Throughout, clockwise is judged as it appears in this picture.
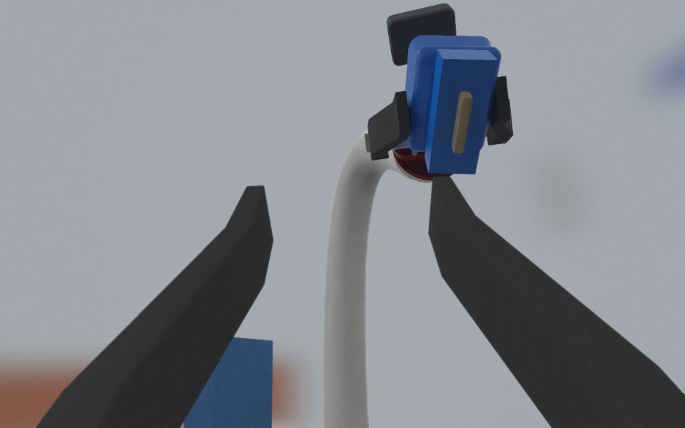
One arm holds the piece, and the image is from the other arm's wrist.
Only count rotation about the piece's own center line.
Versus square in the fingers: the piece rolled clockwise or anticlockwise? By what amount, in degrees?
Clockwise, 10°
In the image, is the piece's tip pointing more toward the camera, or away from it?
Toward
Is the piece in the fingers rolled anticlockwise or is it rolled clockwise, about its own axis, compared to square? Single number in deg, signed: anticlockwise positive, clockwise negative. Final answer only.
-10
